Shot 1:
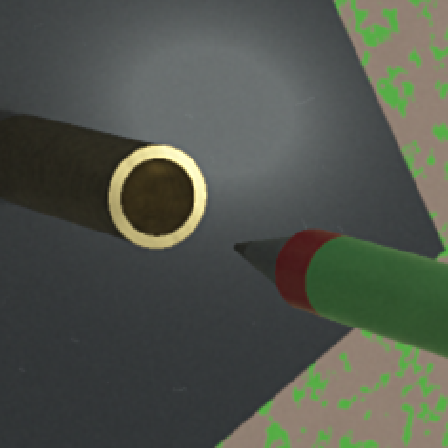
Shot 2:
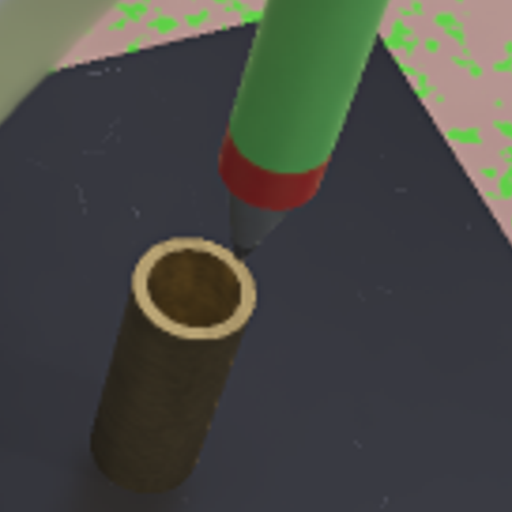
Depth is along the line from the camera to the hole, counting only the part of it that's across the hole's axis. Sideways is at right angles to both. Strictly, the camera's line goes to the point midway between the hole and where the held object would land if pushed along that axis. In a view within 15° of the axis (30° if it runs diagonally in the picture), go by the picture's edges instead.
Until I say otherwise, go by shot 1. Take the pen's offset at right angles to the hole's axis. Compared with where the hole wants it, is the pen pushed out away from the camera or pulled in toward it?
Pushed out
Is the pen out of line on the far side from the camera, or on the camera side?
On the far side from the camera, 4.4 mm.
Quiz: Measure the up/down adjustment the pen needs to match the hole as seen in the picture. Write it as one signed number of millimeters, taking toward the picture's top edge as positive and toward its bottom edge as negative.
+3.6 mm
